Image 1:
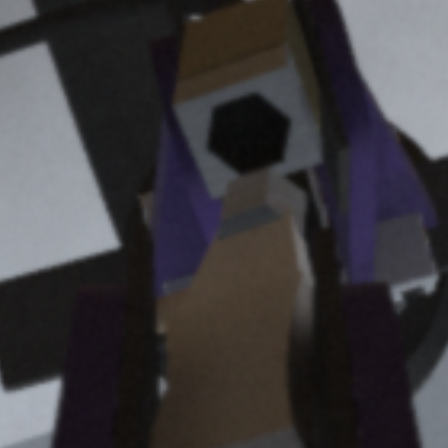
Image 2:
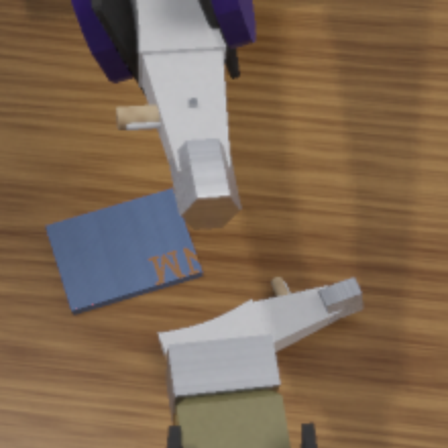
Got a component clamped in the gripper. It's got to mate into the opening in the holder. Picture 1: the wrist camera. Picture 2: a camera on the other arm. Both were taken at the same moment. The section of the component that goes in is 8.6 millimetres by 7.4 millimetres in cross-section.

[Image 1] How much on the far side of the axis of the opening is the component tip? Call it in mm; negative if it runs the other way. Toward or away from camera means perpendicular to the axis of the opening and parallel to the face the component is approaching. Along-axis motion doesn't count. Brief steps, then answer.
Image 1: tip at (263, 206), opening at (248, 134)
Image 2: tip at (210, 213), opening at (216, 358)
Let g be the gap along the axis, d the offset away from image 1's camera, and s the offset to the right in image 1
s ≈ 1.7 mm
In image 1 it looks 6.7 mm out along the axis: 0.4 g + 0.92 d - 0.01 s = 6.7
In image 2 it looks 19.0 mm out along the axis: 0.92 g + 0.37 d + 0.09 s = 19.0
Solving: g = 21.3 mm, d = -1.9 mm
Answer: -1.9

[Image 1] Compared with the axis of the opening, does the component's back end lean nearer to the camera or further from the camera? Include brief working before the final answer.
If it were straight, the component would be seen about 26° from end-on
It's seen about 24° from end-on
Its back end leans 26 - 24 = 2° nearer to the camera, so its tip points further from the camera
Answer: nearer

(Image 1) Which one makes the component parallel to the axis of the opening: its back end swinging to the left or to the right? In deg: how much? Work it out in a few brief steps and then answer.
Tip at (263, 206)
30 mm back along its center line: (242, 368)
If it were straight, that would be at (260, 382)
The difference has a component of 18.5 px to the left
At about 12.99 px/mm, that's 18.5 / 12.99 = 1.4 mm
Its back end leans asin(1.4 / 30) = 3° that way, so its tip points to the right
Answer: 3 degrees right

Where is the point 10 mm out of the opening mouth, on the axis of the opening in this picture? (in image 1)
(247, 174)

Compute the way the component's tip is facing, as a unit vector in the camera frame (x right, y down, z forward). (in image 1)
[0.06, -0.54, 0.84]

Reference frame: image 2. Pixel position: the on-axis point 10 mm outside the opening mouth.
(205, 286)

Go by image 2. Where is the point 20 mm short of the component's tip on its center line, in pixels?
(185, 88)

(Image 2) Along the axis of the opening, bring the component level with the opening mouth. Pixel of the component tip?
(233, 360)

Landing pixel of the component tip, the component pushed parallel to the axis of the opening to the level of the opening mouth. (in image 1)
(265, 117)

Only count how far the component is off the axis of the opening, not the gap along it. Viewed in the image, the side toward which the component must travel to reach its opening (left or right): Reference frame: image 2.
Left

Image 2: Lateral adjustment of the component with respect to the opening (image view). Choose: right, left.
Left
